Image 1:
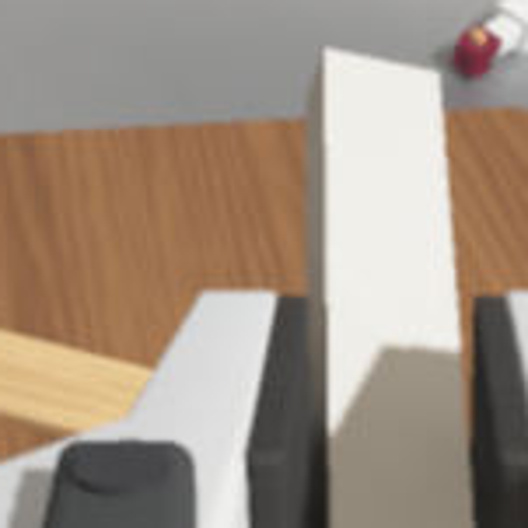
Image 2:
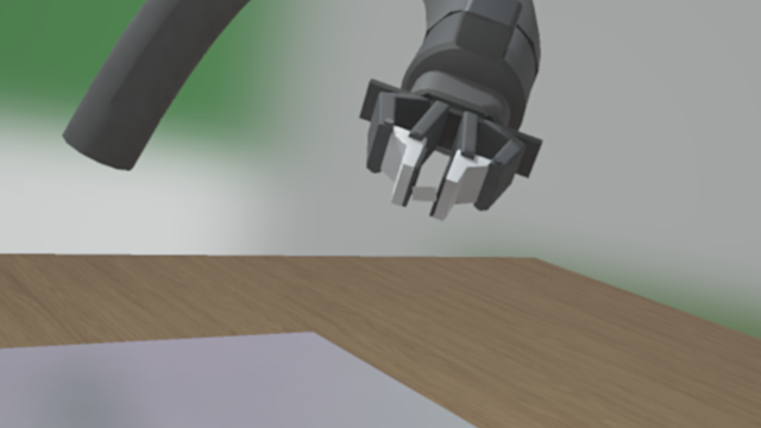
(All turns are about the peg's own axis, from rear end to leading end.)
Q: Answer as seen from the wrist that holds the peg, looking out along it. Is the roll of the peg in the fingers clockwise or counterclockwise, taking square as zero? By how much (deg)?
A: 19 degrees clockwise

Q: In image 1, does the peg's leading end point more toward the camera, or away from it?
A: away
